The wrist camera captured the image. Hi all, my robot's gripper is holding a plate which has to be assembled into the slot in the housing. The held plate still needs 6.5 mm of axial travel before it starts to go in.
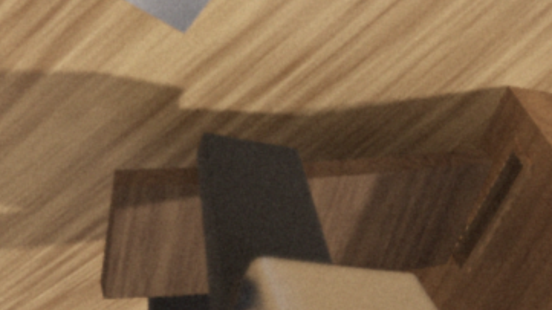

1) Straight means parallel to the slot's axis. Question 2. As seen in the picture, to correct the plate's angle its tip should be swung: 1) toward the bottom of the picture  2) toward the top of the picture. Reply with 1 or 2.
1

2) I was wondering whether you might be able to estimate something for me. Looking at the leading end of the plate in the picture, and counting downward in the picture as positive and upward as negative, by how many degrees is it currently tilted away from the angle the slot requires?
-11°

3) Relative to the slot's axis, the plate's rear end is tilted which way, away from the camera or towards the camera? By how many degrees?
Towards, 3°

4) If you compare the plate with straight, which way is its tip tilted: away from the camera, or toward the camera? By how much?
Away from the camera, 3 degrees

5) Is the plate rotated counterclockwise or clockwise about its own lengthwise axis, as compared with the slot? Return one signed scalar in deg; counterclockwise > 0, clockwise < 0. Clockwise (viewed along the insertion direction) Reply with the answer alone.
1

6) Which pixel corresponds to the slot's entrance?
(485, 212)

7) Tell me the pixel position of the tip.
(464, 208)

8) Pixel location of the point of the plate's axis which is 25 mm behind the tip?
(374, 220)

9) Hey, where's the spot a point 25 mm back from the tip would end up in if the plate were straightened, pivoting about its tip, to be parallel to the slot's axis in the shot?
(373, 199)

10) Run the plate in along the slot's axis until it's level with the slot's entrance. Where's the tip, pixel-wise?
(486, 210)
